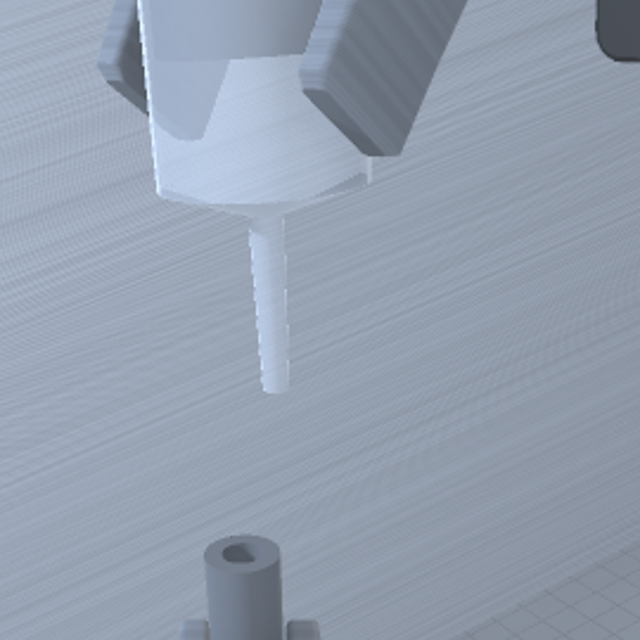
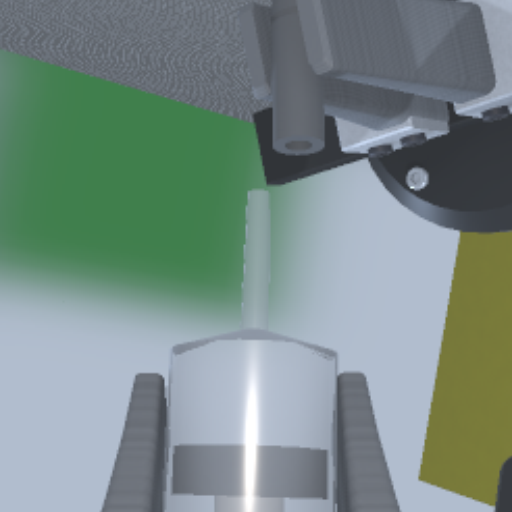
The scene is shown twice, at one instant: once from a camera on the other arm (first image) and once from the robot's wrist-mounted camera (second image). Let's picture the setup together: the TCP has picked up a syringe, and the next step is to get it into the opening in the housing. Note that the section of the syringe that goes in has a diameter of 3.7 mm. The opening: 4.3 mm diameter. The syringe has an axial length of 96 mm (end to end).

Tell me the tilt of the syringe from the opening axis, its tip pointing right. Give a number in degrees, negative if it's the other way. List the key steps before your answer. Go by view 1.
Tip at [276, 388]
30 mm back along its center line: [259, 103]
If it were straight, that would be at [266, 103]
The difference has a component of 7.5 px left
At about 10.05 px/mm, that's 7.5 / 10.05 = 0.7 mm
Its back end leans asin(0.7 / 30) = 1° that way, so its tip points right
Answer: 1
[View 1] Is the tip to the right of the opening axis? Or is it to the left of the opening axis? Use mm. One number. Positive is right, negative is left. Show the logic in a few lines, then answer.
Tip at [276, 388], opening at [242, 553]
Gap along the axis ≈ 12.5 mm
Pushed straight in, it lands at [279, 488]
Its miss has a component of 40.0 px right
Scale that way ≈ 8.96 px/mm
Offset = 40.0 / 8.96 = 4.5 mm
Answer: 4.5
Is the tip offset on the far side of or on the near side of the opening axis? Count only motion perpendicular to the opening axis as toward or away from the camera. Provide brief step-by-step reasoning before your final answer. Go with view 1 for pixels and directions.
View 1: tip at [276, 388], opening at [242, 553]
View 2: tip at [258, 193], opening at [298, 145]
Let g be the gap along the axis, d the offset away from view 1's camera, and s the offset to the right in view 1
s ≈ 4.5 mm
In view 1 it looks 18.2 mm out along the axis: 0.87 g + 0.49 d - 0.01 s = 18.2
In view 2 it looks 6.3 mm out along the axis: 0.93 g - 0.29 d - 0.22 s = 6.3
Solving: g = 12.5 mm, d = 15.0 mm
Answer: far side
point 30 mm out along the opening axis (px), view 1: [227, 269]
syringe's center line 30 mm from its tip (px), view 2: [252, 412]
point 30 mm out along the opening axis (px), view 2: [301, 336]
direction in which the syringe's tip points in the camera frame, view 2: [0.03, -0.98, 0.21]
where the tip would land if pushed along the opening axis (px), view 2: [258, 107]
